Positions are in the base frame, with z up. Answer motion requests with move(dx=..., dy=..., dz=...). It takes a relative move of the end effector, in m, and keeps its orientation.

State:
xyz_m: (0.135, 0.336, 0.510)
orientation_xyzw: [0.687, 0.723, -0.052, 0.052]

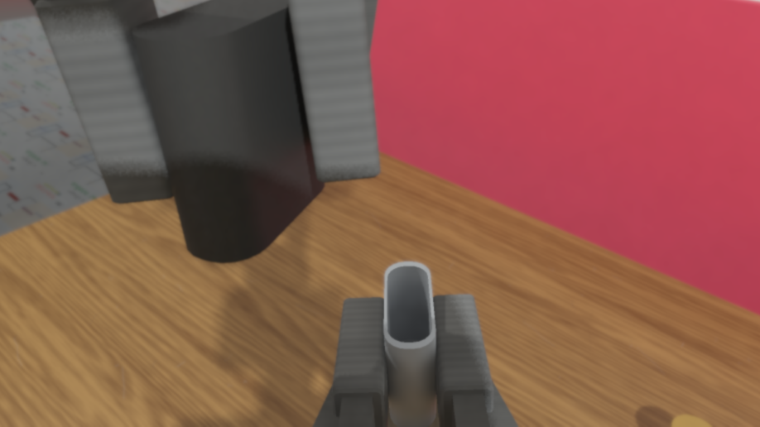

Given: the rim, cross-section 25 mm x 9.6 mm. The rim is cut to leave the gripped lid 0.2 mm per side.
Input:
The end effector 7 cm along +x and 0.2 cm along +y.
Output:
move(dx=0.070, dy=0.002, dz=0.000)
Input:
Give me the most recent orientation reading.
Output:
[0.687, 0.723, -0.052, 0.052]
